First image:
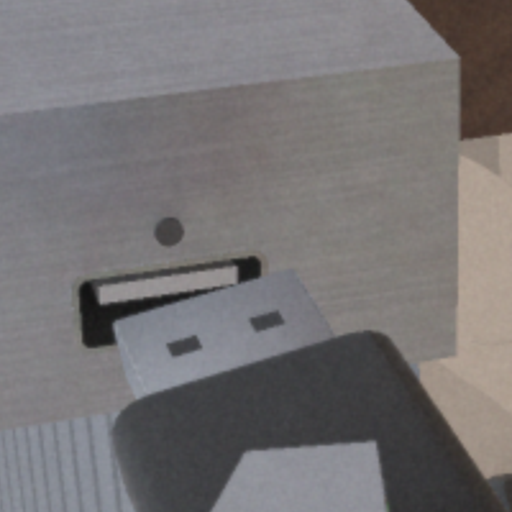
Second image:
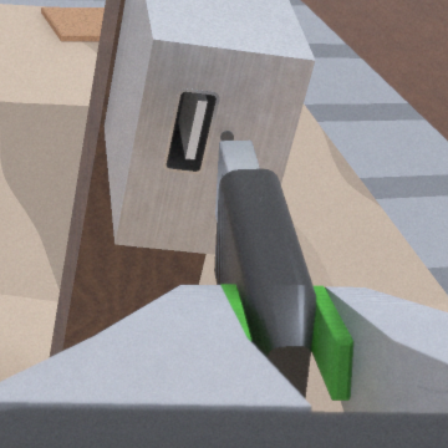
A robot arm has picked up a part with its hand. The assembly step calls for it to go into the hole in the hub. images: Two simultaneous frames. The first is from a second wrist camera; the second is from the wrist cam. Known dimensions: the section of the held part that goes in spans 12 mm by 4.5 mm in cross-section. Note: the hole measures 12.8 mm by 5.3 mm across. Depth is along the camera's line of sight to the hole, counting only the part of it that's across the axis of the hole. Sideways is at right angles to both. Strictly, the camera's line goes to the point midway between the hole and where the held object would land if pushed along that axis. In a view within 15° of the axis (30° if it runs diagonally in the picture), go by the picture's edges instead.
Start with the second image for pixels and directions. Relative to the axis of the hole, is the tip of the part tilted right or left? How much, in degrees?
0°
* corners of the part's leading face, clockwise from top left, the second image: (218, 140), (252, 139), (246, 214), (214, 215)
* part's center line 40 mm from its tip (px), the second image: (281, 365)
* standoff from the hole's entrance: 12.2 mm

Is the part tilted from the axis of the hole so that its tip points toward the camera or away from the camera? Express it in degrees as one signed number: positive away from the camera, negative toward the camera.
0

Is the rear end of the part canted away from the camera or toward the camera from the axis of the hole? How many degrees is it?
0°
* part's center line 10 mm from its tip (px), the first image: (250, 398)
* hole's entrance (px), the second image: (190, 132)
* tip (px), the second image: (233, 178)

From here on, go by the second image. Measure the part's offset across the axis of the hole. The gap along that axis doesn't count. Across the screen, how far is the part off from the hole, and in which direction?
4.3 mm to the right
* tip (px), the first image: (210, 322)

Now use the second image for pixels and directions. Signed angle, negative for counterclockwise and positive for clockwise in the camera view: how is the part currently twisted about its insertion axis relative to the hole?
-9°

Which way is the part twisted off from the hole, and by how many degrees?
Counterclockwise, 9°
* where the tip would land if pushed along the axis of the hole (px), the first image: (166, 241)

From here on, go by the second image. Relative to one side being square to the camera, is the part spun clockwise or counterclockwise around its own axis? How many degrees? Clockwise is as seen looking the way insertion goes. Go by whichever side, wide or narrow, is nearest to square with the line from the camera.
clockwise, 15°
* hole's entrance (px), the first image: (172, 301)
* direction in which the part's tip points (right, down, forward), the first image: [-0.33, -0.44, 0.83]
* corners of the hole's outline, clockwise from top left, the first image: (77, 281), (260, 254), (263, 321), (82, 349)

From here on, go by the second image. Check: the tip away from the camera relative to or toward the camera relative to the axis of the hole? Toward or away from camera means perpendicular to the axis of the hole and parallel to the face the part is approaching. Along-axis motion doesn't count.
away
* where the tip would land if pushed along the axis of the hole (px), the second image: (221, 135)
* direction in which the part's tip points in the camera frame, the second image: [-0.08, -0.59, 0.81]

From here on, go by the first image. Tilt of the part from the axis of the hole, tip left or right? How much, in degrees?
0°
